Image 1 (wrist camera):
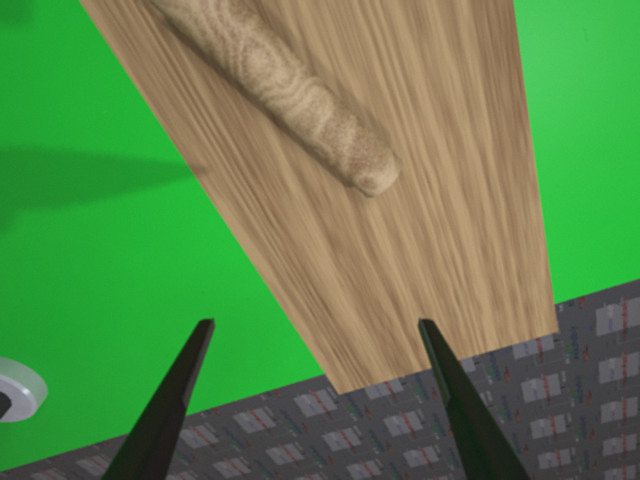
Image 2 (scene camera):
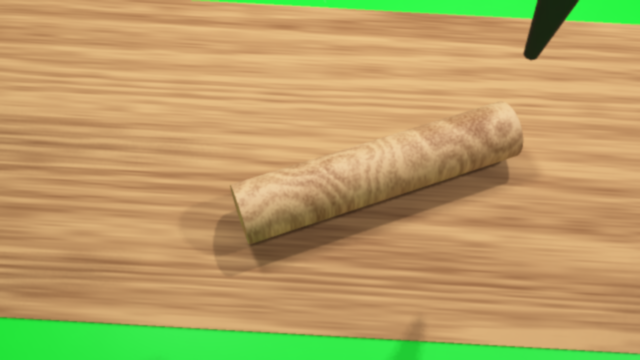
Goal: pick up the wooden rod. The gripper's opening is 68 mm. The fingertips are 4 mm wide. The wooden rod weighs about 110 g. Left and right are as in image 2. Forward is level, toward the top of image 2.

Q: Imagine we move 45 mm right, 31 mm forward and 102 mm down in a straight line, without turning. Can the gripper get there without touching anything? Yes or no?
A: Yes
